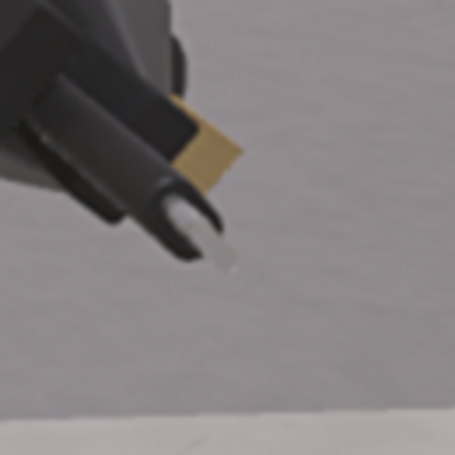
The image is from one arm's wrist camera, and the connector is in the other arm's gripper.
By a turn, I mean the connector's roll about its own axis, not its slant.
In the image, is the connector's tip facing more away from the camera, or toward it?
toward
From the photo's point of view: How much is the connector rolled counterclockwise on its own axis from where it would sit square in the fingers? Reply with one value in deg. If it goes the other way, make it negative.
-10
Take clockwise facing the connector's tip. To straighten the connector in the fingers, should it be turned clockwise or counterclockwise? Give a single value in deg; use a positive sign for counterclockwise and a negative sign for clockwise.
10
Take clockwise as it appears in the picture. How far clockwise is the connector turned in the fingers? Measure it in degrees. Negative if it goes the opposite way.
10
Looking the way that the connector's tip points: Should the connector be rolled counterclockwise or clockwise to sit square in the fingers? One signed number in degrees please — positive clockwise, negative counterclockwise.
10
